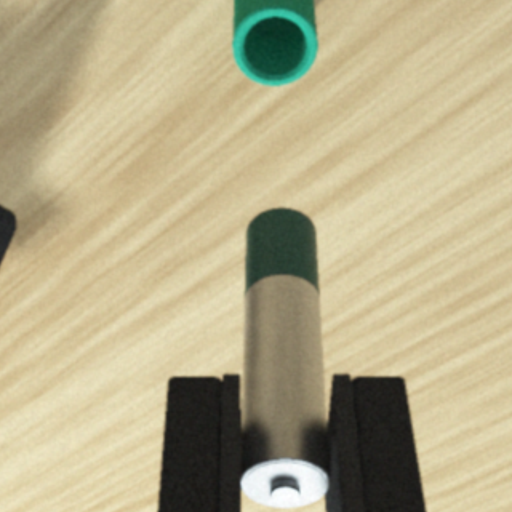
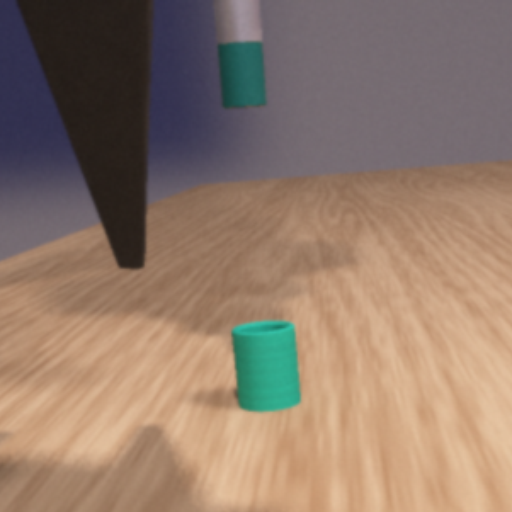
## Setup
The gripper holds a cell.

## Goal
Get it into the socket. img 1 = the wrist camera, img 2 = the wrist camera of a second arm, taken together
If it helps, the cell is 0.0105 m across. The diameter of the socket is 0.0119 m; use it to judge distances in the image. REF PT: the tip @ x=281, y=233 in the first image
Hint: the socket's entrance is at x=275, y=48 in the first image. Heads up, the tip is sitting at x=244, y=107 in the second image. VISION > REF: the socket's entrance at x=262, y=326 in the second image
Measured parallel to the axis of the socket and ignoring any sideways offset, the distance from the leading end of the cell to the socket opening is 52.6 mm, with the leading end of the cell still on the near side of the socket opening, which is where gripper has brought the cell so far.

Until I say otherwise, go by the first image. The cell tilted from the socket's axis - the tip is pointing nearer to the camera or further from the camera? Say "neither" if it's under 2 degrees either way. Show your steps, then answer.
If it were straight, the cell would be seen about 40° from end-on
It's seen about 41° from end-on
Its tail end leans 41 - 40 = 1° further from the camera, so its tip points nearer to the camera
=> neither

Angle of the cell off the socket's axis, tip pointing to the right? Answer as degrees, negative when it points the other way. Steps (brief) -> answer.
Tip at x=281, y=233
30 mm back along its center line: x=283, y=391
If it were straight, that would be at x=285, y=387
The difference has a component of 2.5 px to the left
At about 7.92 px/mm, that's 2.5 / 7.92 = 0.3 mm
Its tail end leans asin(0.3 / 30) = 1° that way, so its tip points to the right
=> 1

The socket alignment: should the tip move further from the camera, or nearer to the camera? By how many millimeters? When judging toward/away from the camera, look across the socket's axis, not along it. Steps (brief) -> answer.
The first image: tip at x=281, y=233, socket at x=275, y=48
The second image: tip at x=244, y=107, socket at x=262, y=326
Let g be the gap along the axis, d the offset away from the first image's camera, and s the offset to the right in the first image
s ≈ 0.0 mm
In the first image it looks 25.8 mm out along the axis: 0.48 g + 0.88 d = 25.8
In the second image it looks 51.5 mm out along the axis: 0.98 g - 0.13 d + 0.13 s = 51.5
Solving: g = 52.6 mm, d = 0.6 mm
=> 0.6 mm nearer
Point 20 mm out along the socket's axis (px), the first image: x=277, y=107
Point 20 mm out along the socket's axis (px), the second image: x=255, y=246
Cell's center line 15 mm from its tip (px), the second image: x=239, y=39
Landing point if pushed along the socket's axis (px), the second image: x=265, y=326
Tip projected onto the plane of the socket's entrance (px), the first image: x=275, y=52

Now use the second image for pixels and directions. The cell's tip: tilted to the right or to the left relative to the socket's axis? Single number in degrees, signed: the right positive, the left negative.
-1
